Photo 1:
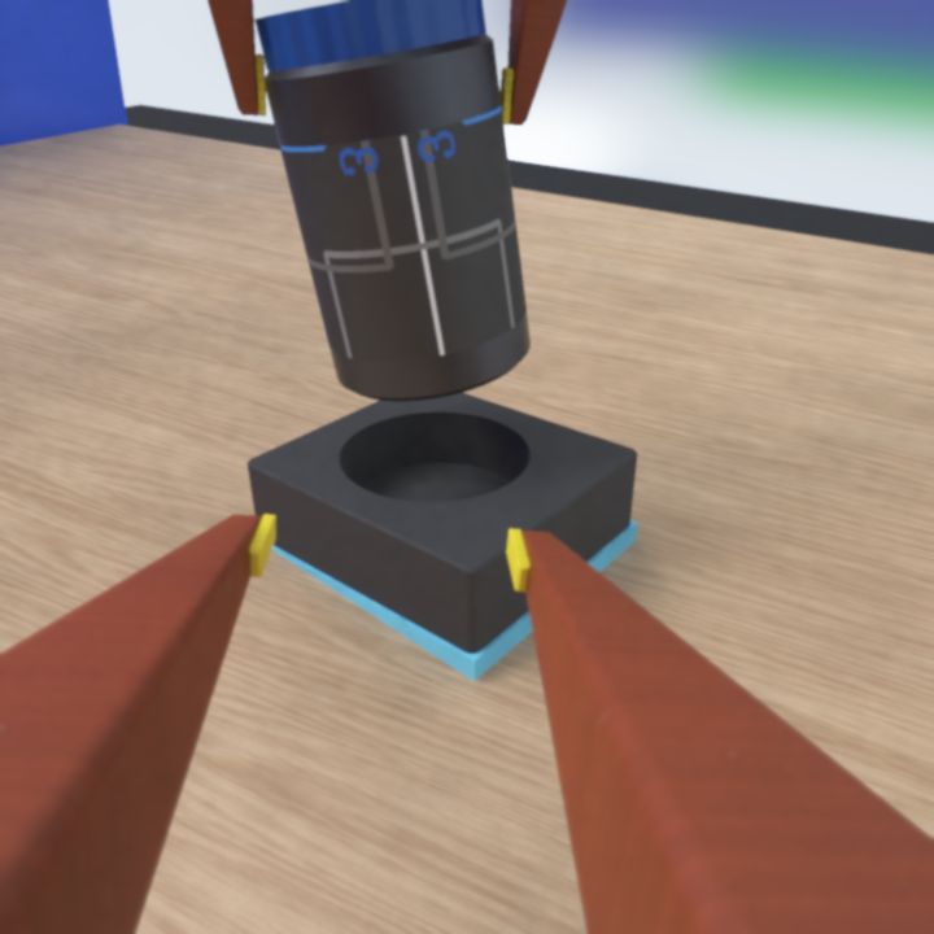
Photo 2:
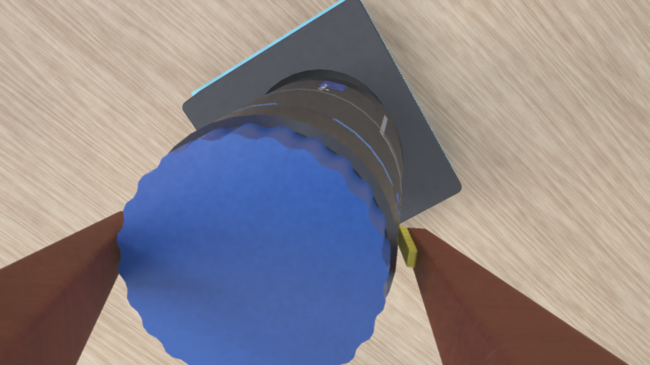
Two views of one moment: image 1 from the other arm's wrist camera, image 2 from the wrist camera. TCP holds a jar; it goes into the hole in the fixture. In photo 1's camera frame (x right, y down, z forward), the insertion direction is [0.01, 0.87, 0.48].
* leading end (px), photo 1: (434, 361)
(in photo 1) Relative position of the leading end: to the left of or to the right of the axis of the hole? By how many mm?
0.6 mm right
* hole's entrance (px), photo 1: (434, 452)
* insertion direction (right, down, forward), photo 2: [0.01, -0.33, 0.95]
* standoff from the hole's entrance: 31.4 mm
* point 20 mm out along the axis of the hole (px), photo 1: (433, 397)
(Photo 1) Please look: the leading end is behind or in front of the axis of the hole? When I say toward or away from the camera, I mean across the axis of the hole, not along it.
behind
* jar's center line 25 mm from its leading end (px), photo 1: (420, 284)
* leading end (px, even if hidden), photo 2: (322, 158)
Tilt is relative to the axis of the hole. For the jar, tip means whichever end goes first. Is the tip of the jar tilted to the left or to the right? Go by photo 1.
The tip is tilted to the right.
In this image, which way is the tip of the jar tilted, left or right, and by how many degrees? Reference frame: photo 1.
Right, 8 degrees
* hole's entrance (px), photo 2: (320, 142)
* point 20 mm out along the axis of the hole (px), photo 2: (319, 154)
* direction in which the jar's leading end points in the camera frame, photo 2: [0.15, -0.28, 0.95]
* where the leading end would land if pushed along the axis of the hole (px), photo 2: (323, 137)
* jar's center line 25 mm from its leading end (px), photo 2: (310, 175)
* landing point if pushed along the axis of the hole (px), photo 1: (436, 449)
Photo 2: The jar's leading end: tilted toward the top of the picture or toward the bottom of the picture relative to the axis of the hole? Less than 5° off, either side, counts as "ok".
ok
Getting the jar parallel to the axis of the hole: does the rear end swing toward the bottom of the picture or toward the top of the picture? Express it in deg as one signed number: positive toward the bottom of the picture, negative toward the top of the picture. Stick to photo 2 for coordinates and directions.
3
